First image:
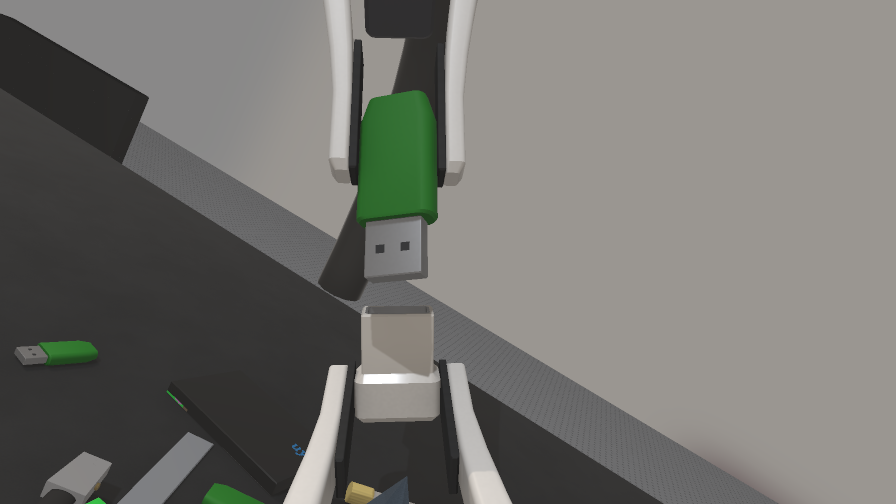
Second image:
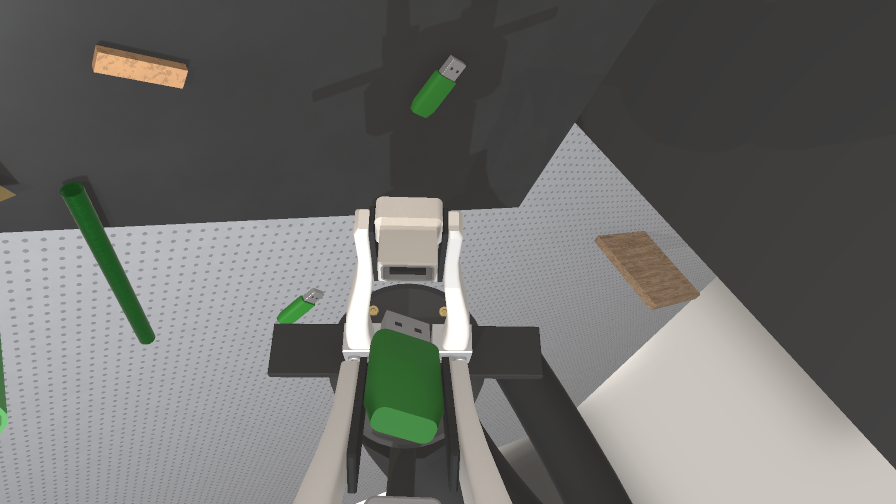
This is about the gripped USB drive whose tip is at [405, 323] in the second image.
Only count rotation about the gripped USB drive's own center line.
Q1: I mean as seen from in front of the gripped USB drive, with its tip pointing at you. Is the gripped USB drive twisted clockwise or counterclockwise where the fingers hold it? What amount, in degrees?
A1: 20 degrees counterclockwise
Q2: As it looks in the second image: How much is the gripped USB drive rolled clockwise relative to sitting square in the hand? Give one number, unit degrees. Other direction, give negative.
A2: 20
